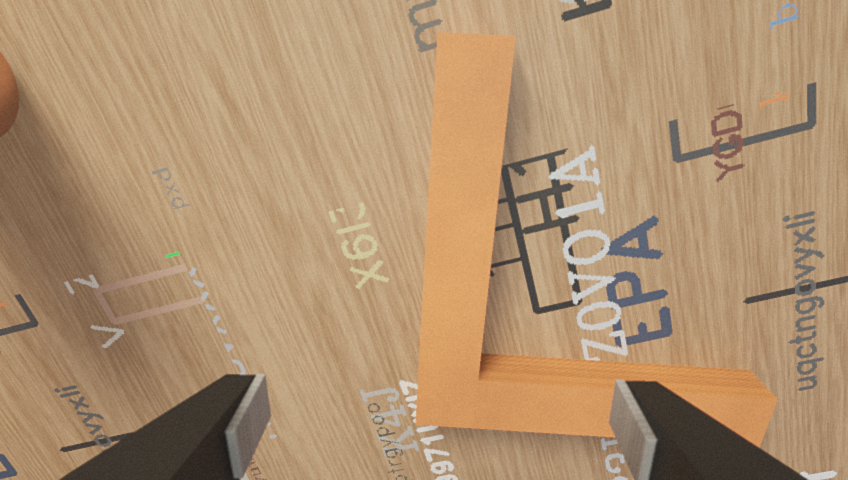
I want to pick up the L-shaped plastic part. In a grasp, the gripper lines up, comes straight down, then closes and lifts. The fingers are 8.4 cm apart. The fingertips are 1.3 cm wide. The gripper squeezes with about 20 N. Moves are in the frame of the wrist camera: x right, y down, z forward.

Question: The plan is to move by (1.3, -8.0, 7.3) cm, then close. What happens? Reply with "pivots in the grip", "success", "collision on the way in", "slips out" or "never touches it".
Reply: success

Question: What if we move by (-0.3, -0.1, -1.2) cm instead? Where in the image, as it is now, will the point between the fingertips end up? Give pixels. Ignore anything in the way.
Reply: (424, 410)

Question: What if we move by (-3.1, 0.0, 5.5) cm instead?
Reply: (347, 349)

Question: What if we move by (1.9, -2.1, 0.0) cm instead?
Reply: (515, 313)

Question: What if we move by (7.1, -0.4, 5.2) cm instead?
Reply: (639, 338)
